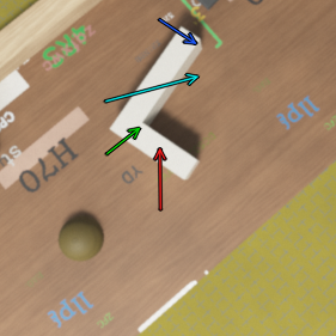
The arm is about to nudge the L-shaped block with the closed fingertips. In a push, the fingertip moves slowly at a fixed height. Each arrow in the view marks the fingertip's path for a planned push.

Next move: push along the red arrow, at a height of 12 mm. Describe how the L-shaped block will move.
It slides along with almost no turn.
